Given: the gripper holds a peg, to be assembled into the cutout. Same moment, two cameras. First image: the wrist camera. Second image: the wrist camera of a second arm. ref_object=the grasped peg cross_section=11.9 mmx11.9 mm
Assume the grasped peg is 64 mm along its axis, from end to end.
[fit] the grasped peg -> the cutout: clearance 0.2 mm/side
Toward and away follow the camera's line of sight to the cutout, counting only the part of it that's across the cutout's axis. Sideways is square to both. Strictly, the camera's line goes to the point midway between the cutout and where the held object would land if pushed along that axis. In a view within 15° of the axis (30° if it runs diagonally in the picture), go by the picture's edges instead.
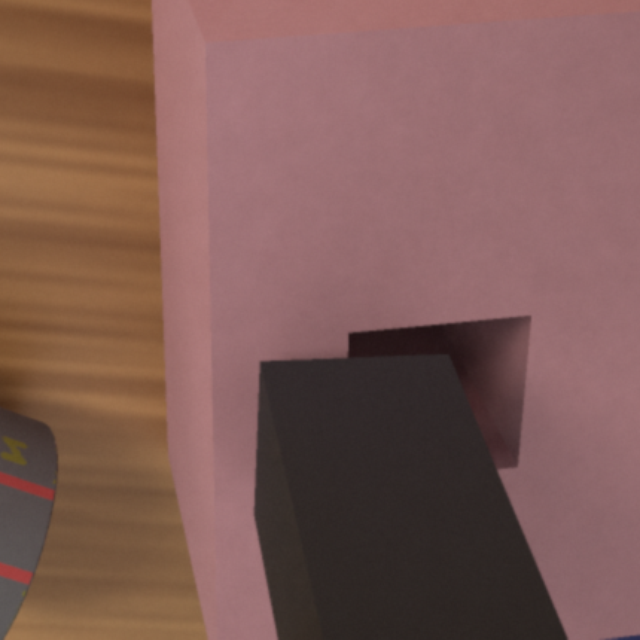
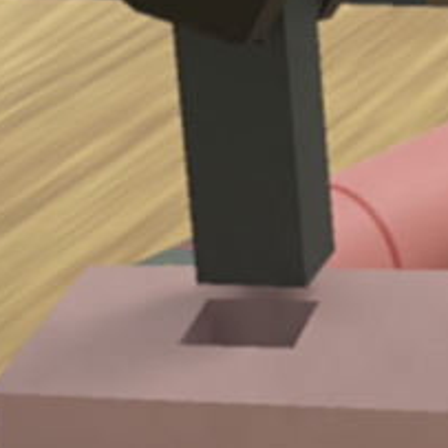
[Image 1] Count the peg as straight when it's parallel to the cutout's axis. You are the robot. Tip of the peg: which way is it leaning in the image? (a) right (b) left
a
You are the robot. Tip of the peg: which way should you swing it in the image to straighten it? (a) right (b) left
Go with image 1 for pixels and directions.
b
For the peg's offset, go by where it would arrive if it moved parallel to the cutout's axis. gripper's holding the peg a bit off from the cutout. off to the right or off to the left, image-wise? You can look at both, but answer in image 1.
to the left
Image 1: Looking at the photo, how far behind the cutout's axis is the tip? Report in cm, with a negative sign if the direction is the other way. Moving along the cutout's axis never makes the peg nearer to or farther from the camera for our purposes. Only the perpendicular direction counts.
-0.3
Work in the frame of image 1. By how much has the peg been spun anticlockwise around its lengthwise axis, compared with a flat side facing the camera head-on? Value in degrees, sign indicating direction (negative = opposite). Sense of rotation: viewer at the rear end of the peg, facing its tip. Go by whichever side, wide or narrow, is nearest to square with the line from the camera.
-16.8
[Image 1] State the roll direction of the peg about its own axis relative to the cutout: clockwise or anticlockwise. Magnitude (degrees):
Clockwise, 2.1 deg
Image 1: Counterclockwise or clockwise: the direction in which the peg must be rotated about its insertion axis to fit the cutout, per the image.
counterclockwise
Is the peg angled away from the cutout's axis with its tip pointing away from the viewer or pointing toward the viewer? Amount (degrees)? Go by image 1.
Away, 1.2 deg
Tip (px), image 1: [349, 436]
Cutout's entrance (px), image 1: [436, 402]
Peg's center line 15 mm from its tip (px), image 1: [394, 591]
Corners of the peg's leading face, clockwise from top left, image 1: [259, 360], [448, 354], [432, 507], [253, 514]
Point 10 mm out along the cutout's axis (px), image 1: [480, 493]
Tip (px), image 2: [266, 267]
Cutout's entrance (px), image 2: [249, 322]
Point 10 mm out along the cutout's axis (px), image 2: [240, 234]
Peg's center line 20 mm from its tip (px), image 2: [251, 87]
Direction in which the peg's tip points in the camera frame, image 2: [0.12, 0.96, 0.25]
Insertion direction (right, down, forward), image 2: [0.14, 0.94, 0.30]
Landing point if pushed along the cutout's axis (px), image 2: [269, 297]
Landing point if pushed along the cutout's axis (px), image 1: [337, 405]
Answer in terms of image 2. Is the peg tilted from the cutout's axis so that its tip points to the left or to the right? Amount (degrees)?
Left, 0.9 deg
